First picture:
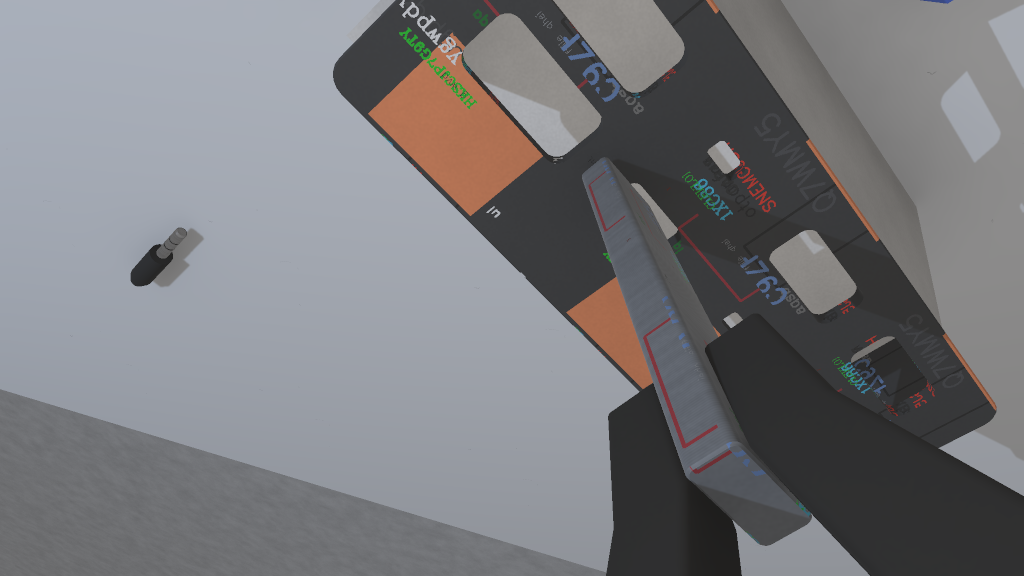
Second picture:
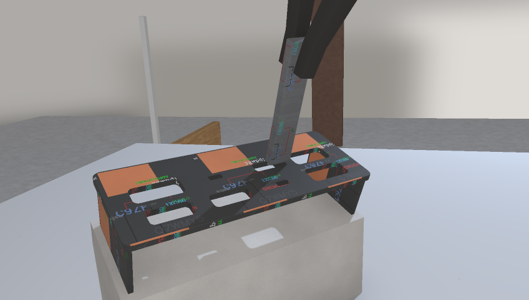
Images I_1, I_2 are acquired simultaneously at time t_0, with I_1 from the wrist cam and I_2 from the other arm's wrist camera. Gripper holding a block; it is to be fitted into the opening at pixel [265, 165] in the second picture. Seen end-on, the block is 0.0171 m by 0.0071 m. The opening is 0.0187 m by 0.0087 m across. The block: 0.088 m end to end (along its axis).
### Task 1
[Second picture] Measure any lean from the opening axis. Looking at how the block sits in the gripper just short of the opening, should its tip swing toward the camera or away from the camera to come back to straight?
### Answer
Its tip should swing 4° toward the camera.

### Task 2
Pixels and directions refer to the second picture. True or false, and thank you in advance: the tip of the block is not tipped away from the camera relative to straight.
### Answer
False

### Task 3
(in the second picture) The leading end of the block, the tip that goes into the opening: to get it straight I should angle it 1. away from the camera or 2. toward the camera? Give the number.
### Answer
2

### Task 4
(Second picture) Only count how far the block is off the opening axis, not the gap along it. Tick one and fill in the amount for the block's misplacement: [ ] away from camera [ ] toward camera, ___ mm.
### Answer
Away from camera, 7 mm

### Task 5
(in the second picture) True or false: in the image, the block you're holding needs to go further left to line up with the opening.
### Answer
True

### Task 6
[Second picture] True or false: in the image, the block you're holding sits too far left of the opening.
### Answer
False
